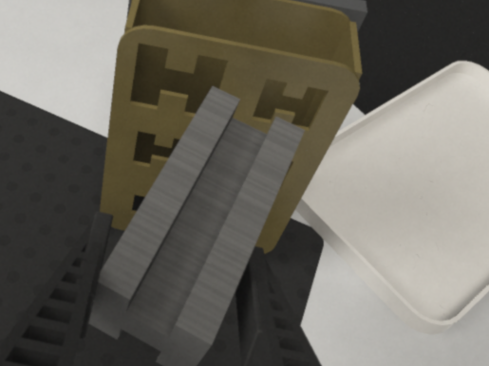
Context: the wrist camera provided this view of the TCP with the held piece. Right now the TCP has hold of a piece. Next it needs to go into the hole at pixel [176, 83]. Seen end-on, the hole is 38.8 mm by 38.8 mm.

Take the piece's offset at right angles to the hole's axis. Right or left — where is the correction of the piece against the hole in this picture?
Left
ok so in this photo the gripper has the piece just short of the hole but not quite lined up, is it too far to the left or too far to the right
too far to the right
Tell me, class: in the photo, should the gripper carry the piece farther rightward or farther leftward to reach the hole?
It should carry it farther leftward.
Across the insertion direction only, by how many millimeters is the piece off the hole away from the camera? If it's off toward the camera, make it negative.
-11 mm
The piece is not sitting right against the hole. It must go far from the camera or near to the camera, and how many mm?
Far from the camera, by 11 mm.
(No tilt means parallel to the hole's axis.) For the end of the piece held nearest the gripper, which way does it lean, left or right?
left
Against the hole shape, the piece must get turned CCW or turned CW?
CCW
